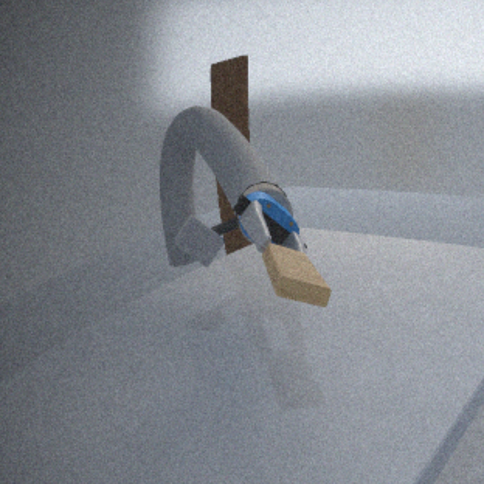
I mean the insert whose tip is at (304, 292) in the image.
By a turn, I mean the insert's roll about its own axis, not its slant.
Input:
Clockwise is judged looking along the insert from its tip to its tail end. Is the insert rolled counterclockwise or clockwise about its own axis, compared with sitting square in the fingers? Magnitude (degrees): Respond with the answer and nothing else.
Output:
19° counterclockwise
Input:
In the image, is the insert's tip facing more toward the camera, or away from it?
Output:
Toward
